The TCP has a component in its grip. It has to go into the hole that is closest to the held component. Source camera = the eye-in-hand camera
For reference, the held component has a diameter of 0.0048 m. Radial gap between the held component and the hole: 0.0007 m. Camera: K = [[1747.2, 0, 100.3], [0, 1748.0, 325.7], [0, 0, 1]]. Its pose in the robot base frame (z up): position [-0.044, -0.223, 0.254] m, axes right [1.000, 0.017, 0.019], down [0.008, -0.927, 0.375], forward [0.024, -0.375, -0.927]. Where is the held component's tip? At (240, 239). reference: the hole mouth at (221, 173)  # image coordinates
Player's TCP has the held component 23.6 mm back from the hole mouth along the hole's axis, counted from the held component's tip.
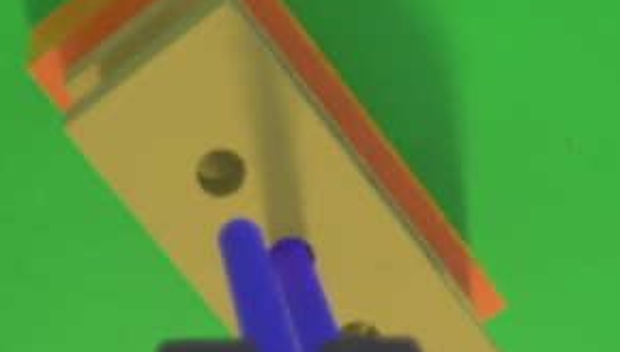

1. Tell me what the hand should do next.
It's lined up and straight, so push it straight in.

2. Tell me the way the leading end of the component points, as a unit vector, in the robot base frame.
[0.00, -0.01, -1.00]

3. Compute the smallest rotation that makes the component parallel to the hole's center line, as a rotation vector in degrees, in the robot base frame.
[0, 0, 0]
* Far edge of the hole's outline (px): (227, 196)
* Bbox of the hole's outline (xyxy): [195, 148, 246, 197]
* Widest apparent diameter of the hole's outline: 51 px
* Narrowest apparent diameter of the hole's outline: 48 px
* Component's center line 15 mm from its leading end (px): (253, 287)
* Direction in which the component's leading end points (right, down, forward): [-0.01, -0.37, 0.93]
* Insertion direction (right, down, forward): [-0.02, -0.37, 0.93]
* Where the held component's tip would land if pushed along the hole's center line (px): (221, 174)
